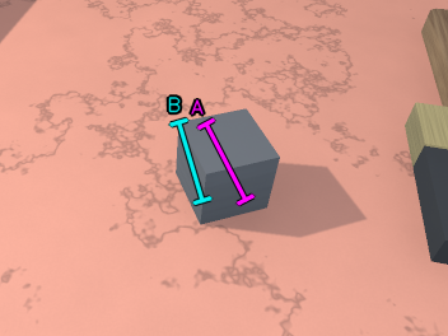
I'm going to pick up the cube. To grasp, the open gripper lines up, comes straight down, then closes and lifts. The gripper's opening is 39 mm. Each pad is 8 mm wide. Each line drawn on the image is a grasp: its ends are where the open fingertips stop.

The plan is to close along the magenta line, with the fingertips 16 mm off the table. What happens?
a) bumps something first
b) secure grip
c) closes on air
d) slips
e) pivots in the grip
b
